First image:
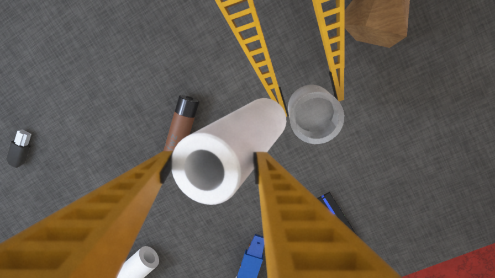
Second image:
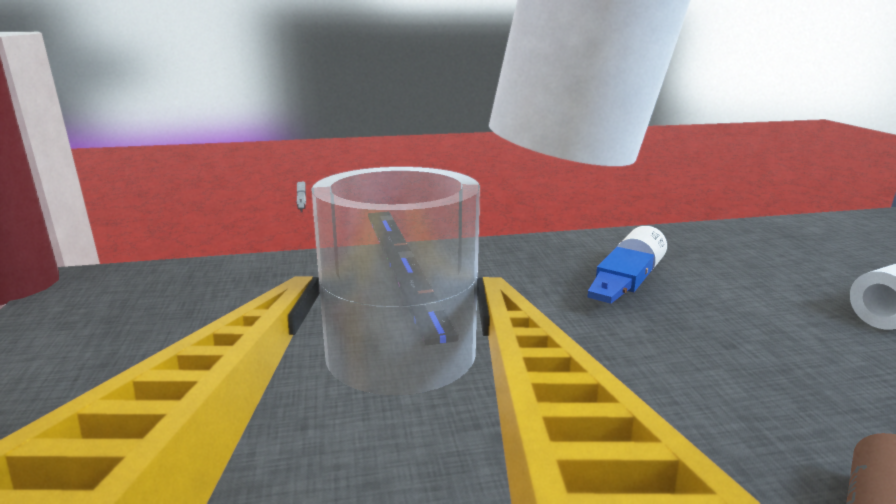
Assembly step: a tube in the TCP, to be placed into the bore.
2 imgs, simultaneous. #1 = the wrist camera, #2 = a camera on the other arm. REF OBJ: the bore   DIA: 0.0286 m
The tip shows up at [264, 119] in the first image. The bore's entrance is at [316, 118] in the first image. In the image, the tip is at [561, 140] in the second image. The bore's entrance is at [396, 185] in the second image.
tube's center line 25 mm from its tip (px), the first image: [254, 128]
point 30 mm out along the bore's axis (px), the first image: [323, 129]
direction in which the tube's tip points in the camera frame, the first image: [0.29, -0.25, 0.92]
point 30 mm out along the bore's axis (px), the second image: [392, 38]
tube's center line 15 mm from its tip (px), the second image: [584, 59]
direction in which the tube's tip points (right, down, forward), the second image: [-0.19, 0.89, 0.42]
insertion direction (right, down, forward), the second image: [0.00, 0.94, 0.35]
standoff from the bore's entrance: 12.1 mm
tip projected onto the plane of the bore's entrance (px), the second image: [556, 201]
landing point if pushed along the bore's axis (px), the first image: [265, 115]
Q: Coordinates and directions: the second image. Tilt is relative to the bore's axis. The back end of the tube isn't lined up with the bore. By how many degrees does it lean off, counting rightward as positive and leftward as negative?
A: +11°
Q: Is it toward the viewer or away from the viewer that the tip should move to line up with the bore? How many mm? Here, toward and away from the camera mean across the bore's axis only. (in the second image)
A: 10.3 mm away
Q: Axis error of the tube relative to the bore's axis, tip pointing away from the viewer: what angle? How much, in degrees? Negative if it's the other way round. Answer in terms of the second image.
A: 4
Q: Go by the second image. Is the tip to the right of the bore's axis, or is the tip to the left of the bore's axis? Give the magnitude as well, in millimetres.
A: 33.1 mm right
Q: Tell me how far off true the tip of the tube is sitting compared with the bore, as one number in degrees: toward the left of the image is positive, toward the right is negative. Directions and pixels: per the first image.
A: -12°
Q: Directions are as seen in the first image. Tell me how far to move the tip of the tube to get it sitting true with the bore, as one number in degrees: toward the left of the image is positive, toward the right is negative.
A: 12°
